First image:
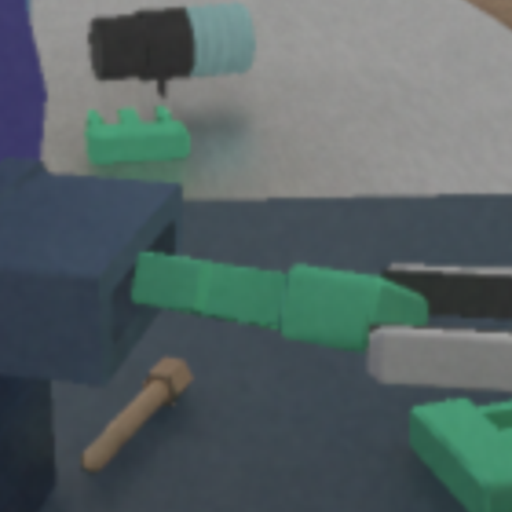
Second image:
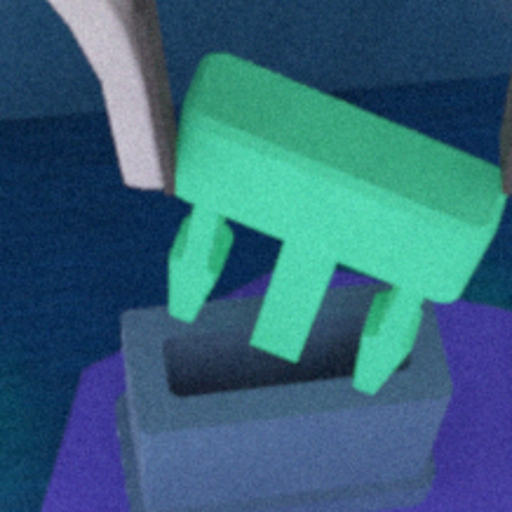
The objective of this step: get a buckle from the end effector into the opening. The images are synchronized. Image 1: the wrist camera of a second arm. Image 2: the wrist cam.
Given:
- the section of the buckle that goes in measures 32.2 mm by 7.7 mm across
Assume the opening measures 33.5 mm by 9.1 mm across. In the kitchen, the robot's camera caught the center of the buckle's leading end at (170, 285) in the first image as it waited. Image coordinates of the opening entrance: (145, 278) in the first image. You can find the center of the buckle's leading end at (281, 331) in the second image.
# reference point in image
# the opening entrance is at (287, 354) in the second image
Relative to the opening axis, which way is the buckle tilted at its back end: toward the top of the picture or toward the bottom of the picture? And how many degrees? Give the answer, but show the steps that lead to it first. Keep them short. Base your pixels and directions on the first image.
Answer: Leading end at (170, 285)
30 mm back along its center line: (348, 314)
If it were straight, that would be at (354, 303)
The difference has a component of 11.1 px toward the bottom of the picture
At about 6.45 px/mm, that's 11.1 / 6.45 = 1.7 mm
Its back end leans asin(1.7 / 30) = 3° that way, so its leading end points toward the top of the picture
Answer: 3° down
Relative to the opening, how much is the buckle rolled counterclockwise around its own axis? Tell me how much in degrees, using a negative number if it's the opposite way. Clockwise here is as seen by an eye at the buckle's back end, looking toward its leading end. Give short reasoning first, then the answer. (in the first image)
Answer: Across its leading end, its midline runs from (166, 309) to (174, 261)
Matched to the opening, that would run from (171, 307) to (170, 263)
So it's rolled about 27° clockwise
Answer: -27
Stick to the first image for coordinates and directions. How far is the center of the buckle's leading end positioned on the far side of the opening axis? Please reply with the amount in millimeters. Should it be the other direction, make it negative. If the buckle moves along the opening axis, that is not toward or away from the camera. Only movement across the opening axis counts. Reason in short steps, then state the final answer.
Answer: The first image: leading end at (170, 285), opening at (145, 278)
The second image: leading end at (281, 331), opening at (287, 354)
Let g be the gap along the axis, d the offset away from the first image's camera, and s the offset downward in the first image
s ≈ 0.8 mm
In the first image it looks 4.2 mm out along the axis: 0.96 g + 0.29 d = 4.2
In the second image it looks -1.3 mm across the axis (right is positive): -0.99 d + 0.12 s = -1.3
Solving: g = 3.9 mm, d = 1.4 mm
Answer: 1.4
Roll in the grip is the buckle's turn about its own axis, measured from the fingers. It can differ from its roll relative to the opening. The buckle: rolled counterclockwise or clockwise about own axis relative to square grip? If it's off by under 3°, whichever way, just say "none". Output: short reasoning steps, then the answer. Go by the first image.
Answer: Across its leading end, its midline runs from (166, 309) to (174, 261)
Square in the fingers, that would run from (169, 308) to (172, 262)
So it's rolled about 17° clockwise
Answer: clockwise
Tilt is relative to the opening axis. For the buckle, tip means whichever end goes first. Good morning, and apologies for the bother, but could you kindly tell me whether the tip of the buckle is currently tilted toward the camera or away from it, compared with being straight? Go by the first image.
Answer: Away
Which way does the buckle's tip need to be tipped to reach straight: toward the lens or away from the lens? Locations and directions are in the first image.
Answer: Toward the lens, by 7°.
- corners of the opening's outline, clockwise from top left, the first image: (174, 216), (175, 265), (112, 348), (110, 292)
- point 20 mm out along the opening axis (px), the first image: (266, 289)
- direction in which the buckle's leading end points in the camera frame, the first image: [-0.93, -0.13, 0.34]
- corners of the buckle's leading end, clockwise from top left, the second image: (187, 267), (389, 348), (374, 395), (168, 314)
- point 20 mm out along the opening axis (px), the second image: (299, 271)
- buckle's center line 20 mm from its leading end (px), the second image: (313, 242)
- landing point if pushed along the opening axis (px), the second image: (279, 346)
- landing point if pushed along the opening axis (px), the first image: (147, 283)
